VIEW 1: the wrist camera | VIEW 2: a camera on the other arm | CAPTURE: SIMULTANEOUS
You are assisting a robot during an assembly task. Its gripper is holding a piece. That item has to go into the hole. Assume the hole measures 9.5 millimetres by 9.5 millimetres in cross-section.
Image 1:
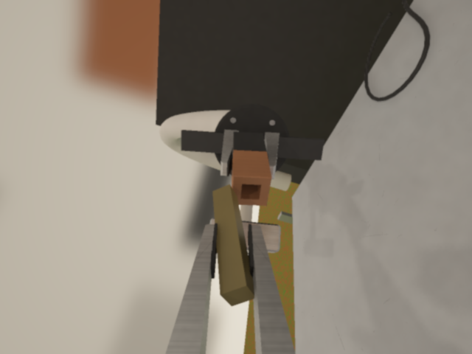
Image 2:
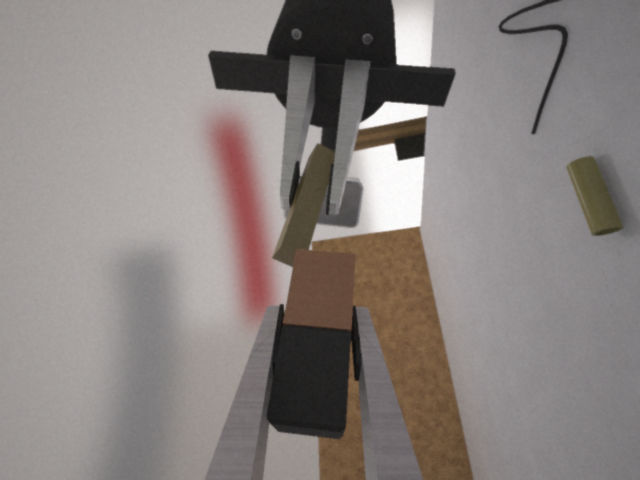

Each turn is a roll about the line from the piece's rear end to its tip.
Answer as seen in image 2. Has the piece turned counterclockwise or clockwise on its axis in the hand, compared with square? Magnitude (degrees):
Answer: clockwise, 24°
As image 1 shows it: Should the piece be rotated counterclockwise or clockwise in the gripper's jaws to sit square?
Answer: clockwise
